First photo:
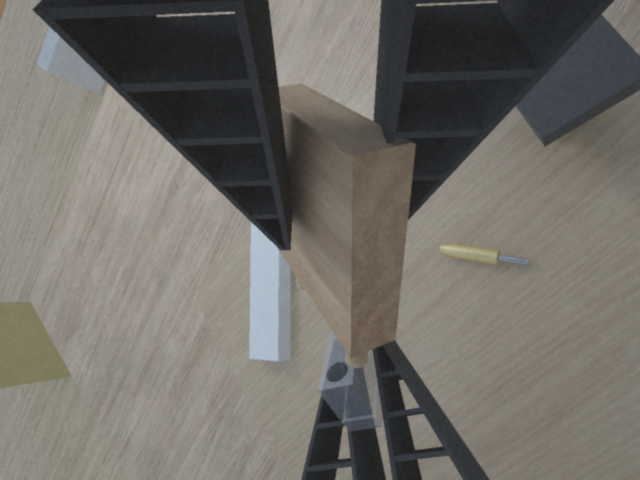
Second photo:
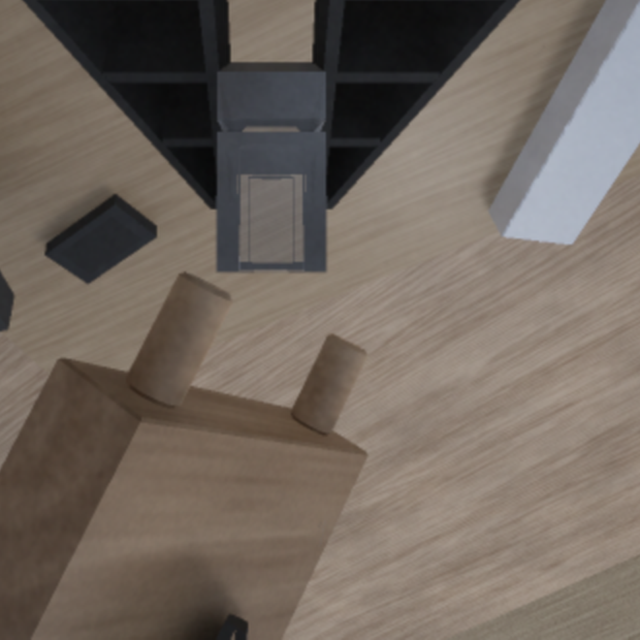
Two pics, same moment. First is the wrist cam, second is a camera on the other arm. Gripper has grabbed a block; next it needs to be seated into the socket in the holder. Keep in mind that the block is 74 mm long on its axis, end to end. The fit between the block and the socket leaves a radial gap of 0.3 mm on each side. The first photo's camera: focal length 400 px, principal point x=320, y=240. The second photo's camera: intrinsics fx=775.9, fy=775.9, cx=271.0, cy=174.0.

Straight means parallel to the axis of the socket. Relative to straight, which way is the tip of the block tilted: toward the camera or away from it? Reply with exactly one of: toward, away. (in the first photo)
away
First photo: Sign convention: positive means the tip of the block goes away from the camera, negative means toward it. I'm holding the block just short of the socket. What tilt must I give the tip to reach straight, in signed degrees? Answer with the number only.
-15
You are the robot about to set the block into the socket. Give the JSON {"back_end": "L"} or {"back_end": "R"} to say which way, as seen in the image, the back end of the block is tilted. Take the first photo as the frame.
{"back_end": "R"}
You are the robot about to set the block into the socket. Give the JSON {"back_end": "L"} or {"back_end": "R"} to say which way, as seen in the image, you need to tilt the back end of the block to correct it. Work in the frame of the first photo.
{"back_end": "L"}
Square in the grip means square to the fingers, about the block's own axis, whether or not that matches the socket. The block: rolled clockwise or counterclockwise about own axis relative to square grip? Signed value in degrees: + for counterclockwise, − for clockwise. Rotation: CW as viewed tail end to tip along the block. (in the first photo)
26
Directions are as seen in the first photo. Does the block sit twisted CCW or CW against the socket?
It sits twisted 34° CCW.
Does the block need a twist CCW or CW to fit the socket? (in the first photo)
It needs a 34° twist CW.
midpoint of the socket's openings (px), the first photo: x=344, y=326
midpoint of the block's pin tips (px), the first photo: x=328, y=318
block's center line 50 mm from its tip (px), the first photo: x=324, y=194
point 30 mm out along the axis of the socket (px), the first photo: x=304, y=265
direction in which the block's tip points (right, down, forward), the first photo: [0.04, 0.82, 0.57]
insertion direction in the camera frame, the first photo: [0.47, 0.77, 0.42]
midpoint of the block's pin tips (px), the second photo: x=289, y=317
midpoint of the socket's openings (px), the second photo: x=271, y=266
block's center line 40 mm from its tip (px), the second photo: x=157, y=585
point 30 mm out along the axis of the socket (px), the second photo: x=271, y=481
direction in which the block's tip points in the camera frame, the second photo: [0.45, -0.89, 0.11]
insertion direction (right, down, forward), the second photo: [0.00, -1.00, 0.09]
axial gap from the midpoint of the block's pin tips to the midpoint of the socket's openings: 0.71 cm
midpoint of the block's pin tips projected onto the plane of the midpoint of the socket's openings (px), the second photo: x=289, y=266
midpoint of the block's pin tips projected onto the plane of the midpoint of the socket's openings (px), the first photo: x=337, y=331
